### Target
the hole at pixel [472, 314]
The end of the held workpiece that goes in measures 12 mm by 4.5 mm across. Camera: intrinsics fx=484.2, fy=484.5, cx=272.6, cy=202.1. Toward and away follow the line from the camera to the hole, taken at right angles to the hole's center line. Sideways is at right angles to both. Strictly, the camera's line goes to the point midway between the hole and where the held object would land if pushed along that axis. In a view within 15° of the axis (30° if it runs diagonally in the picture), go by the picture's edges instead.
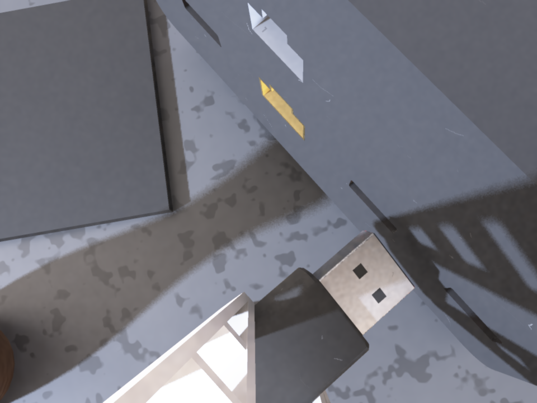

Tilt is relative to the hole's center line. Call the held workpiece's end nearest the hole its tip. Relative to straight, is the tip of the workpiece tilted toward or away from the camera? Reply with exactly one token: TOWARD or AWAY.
AWAY
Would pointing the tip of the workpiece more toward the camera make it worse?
No
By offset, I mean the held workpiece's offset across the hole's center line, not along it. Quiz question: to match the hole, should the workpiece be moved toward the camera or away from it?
Away from it
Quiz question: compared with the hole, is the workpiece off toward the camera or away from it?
Toward it
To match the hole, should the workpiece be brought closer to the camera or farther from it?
Farther
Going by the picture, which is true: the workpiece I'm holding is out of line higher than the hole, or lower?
higher
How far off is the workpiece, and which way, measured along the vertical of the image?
15.8 mm toward the top
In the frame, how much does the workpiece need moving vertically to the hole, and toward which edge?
15.8 mm, toward the bottom edge
